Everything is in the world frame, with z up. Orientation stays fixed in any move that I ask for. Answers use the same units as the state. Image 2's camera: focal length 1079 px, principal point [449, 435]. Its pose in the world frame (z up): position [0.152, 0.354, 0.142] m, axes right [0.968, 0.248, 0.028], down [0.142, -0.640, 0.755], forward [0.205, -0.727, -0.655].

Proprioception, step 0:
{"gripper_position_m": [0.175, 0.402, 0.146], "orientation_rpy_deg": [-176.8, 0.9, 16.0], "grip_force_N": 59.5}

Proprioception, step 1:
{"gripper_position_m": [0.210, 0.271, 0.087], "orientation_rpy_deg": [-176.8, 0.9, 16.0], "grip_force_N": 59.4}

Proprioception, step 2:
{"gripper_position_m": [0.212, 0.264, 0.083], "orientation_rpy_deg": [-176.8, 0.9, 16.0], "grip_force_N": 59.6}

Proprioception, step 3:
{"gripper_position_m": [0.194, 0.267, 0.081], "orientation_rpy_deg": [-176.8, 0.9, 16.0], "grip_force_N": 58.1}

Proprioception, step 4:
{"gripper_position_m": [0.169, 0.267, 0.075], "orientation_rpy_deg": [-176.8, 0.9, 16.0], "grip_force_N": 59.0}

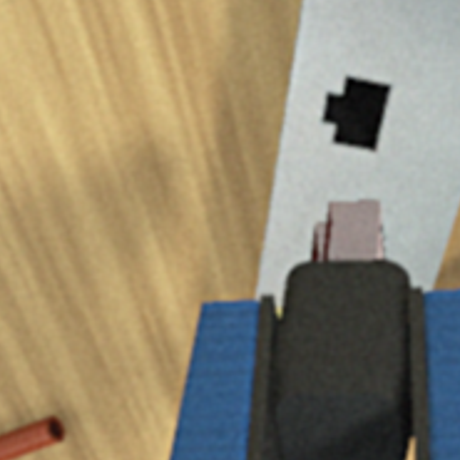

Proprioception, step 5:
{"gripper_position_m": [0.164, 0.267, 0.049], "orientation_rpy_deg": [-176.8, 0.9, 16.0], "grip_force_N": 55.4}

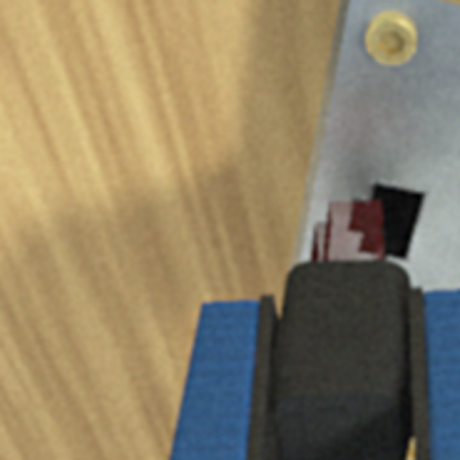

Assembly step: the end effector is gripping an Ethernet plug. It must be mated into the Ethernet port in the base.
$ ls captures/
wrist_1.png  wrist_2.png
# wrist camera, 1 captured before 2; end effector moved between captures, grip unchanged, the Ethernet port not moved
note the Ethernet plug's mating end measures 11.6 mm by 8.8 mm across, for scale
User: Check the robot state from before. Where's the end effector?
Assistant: [0.164, 0.267, 0.049]
